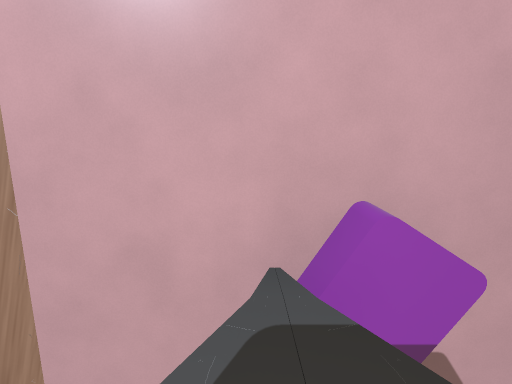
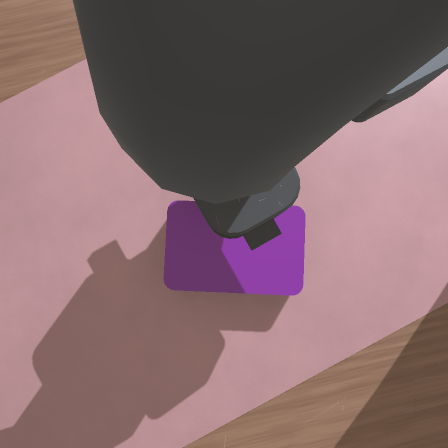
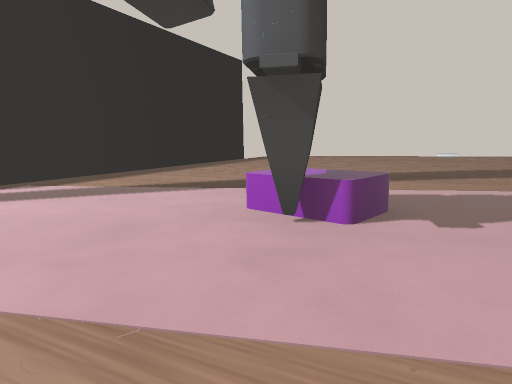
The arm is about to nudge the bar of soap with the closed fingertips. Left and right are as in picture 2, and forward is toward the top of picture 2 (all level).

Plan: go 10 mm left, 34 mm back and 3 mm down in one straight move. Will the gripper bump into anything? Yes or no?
Yes
